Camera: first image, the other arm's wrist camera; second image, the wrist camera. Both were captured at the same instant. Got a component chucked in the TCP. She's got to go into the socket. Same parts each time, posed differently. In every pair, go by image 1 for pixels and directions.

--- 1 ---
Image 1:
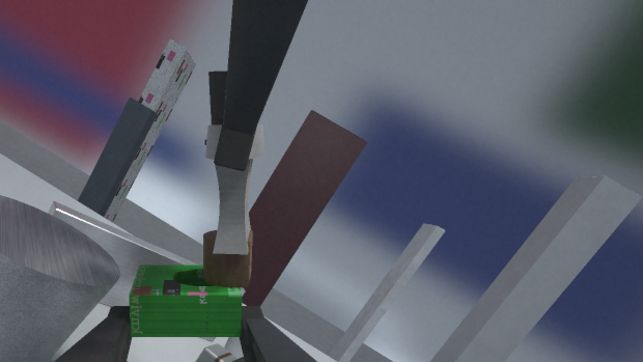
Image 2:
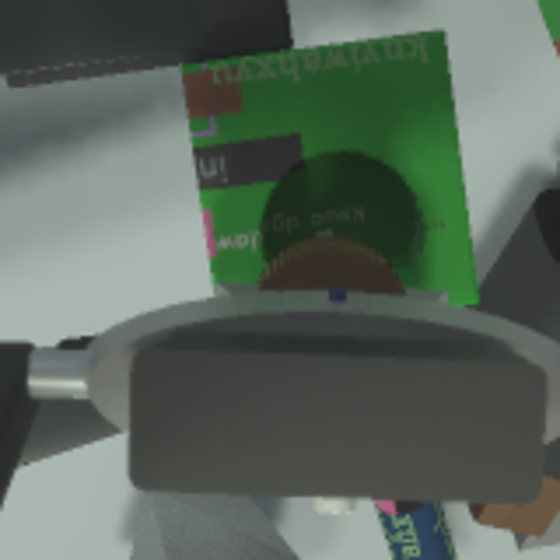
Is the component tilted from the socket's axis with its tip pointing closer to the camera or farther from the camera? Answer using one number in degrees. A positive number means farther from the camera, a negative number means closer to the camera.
+1
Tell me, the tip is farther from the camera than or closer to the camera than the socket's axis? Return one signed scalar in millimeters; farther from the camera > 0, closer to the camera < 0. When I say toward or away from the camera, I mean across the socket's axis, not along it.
-2.5
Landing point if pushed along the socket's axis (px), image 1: (233,279)

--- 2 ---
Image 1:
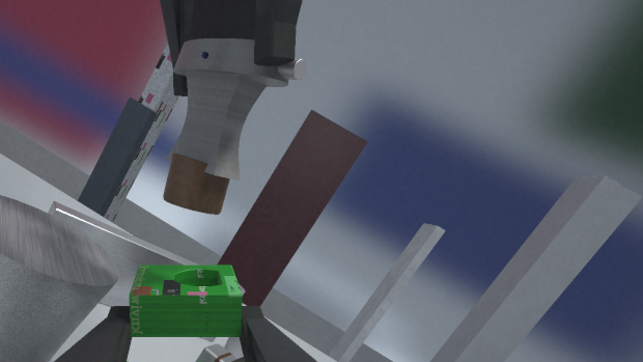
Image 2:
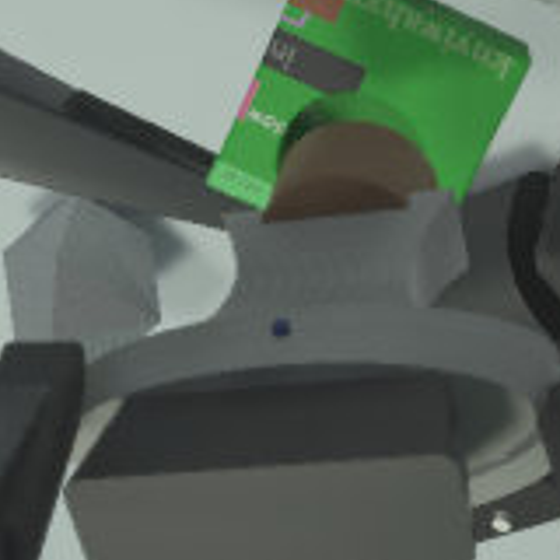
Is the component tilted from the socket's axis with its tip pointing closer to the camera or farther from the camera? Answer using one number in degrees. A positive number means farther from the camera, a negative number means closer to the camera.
-1
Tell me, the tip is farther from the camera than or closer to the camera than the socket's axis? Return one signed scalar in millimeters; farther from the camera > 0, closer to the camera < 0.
+0.7
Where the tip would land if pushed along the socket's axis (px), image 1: (191,276)
